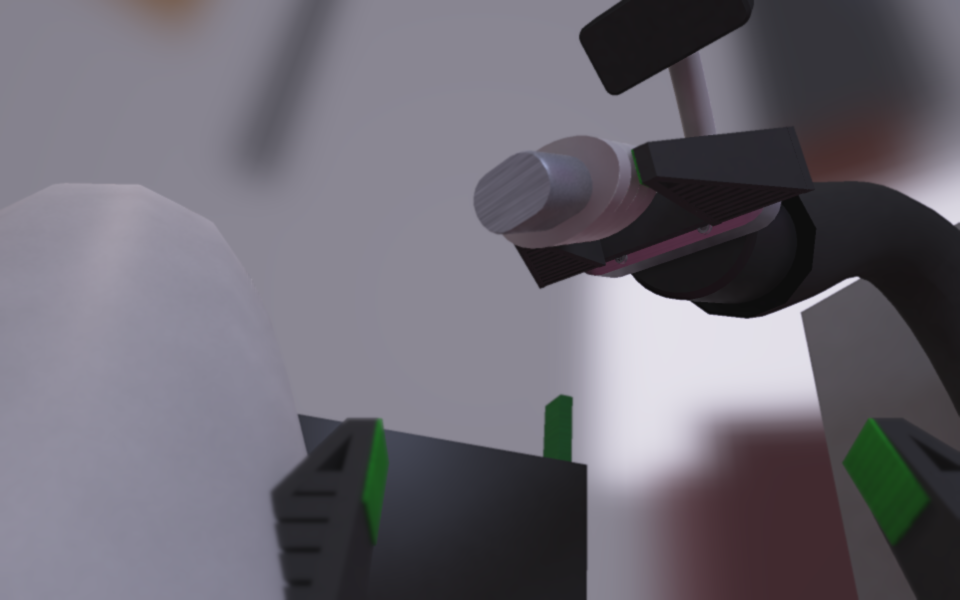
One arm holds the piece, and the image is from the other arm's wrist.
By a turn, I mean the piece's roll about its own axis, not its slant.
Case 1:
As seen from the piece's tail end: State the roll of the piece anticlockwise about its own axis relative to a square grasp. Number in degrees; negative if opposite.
-7

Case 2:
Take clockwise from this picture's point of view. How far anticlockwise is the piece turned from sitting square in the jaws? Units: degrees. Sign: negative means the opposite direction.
+7

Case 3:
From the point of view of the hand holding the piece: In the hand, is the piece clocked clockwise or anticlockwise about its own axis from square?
clockwise
